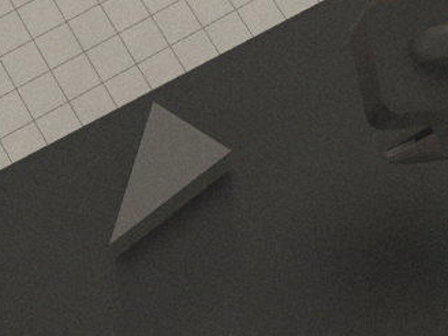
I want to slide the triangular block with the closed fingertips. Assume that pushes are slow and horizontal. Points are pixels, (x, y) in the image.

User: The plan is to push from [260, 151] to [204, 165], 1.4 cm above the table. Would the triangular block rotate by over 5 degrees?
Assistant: No
